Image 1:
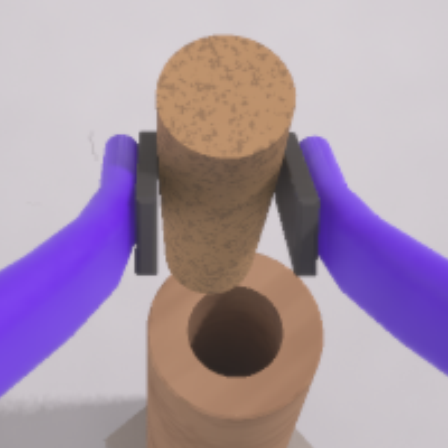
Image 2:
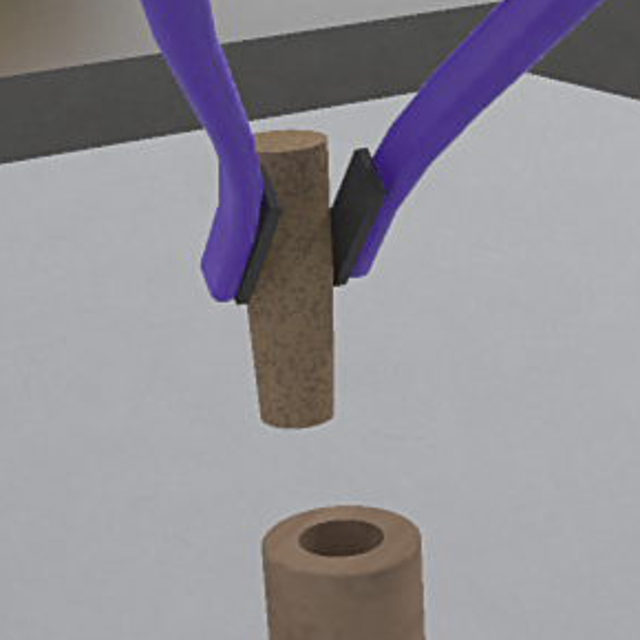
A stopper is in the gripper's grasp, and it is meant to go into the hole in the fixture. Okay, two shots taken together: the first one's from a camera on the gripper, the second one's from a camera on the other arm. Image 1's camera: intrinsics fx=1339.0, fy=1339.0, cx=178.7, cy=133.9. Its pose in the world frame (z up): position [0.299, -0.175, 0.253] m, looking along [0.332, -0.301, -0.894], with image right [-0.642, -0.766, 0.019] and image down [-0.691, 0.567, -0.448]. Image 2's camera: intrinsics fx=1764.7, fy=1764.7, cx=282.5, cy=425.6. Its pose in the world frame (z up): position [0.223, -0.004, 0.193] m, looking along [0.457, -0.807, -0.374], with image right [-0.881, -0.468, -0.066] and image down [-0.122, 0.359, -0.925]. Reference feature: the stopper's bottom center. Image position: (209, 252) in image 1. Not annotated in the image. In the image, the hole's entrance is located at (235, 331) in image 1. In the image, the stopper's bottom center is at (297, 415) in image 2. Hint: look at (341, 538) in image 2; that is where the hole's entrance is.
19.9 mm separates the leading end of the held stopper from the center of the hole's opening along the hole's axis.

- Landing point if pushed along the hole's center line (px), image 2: (305, 534)
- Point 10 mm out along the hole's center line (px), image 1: (239, 306)
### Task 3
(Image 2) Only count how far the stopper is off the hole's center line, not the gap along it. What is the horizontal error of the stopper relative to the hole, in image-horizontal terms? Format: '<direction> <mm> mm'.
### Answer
left 5 mm
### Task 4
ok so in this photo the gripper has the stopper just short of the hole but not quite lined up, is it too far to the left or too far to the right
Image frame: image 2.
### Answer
too far to the left
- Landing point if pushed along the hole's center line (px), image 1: (203, 305)
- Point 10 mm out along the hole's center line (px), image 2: (337, 478)
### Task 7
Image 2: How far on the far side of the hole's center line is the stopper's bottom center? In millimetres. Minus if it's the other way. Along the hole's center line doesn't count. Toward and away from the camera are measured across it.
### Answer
+2
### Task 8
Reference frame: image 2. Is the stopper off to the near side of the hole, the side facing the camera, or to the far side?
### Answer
far
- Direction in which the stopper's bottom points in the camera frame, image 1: [-0.02, 0.45, 0.89]
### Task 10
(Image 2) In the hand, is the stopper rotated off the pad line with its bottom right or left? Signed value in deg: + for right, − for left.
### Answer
0.0
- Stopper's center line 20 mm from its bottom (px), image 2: (289, 287)
